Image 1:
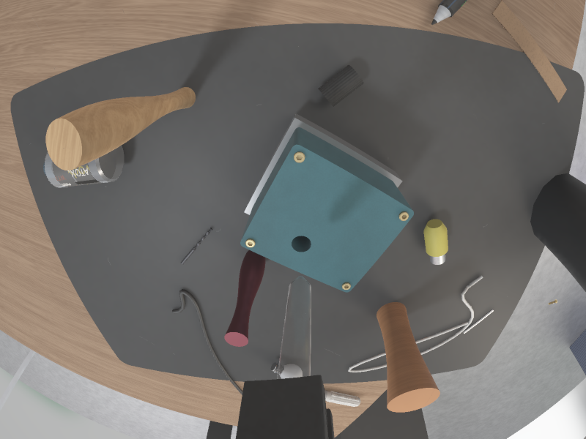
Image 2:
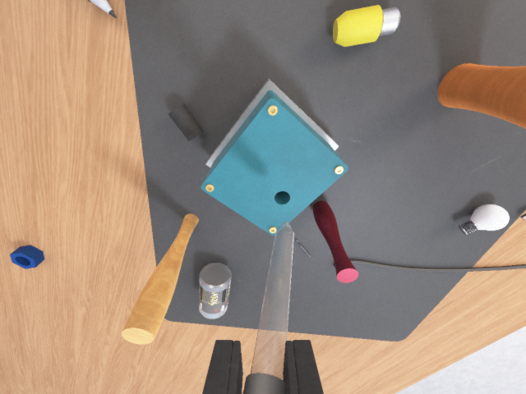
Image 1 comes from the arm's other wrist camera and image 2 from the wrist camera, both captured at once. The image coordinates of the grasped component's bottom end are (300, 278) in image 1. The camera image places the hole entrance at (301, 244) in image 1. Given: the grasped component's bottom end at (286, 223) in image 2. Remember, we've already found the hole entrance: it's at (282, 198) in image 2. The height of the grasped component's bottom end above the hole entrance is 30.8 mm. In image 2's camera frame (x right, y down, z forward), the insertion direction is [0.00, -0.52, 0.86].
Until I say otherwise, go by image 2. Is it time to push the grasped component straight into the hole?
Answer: No. Swing the grasped component's back end 9° right and 2° away from the camera, pivoting on its tip. Then push it straight in.
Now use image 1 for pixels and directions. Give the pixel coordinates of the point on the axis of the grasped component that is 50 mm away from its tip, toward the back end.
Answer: (295, 348)
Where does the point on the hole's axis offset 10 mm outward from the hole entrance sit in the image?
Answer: (301, 254)
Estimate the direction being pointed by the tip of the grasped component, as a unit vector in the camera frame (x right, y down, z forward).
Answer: [0.06, -0.34, 0.94]
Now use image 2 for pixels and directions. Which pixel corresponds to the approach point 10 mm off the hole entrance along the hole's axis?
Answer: (283, 205)
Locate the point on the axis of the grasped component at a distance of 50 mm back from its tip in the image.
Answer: (277, 293)
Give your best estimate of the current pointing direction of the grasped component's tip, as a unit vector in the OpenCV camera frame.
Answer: [0.16, -0.50, 0.85]
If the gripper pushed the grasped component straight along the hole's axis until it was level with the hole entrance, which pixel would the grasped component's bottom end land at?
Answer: (282, 197)
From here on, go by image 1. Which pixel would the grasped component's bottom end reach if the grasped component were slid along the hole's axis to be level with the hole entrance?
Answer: (301, 244)
